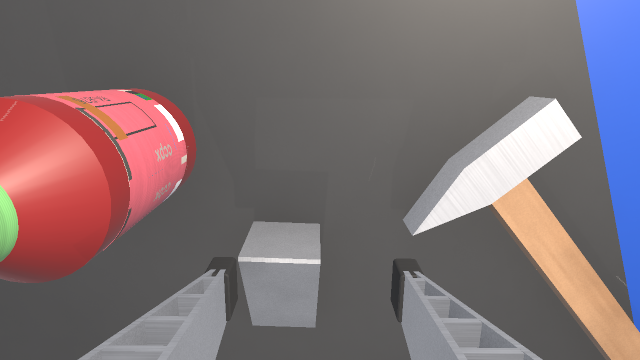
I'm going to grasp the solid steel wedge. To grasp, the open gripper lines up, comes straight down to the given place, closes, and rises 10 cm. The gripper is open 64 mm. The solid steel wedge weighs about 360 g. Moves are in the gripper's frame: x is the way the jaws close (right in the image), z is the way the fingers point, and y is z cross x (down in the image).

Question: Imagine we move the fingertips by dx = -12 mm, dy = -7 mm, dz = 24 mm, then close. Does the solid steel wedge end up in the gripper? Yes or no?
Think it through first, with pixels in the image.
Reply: Open fingertips: [220, 241] and [357, 242]
Their height above the table: 19 mm
Way in: clear.
The fingers overlap it by 23 mm from their tips.
Width at the pads: 33 mm
Once gripped, the pads press on it head-on.
Weight: about 360 g
Center of mass: [283, 272], 18 mm horizontally from the middle of where it's gripped
The pads can hold that.
Answer: Yes

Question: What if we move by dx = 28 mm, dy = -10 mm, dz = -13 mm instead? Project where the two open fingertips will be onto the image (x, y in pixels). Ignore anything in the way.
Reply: [304, 273] and [473, 274]

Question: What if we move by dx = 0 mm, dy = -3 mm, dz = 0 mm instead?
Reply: [237, 272] and [391, 274]
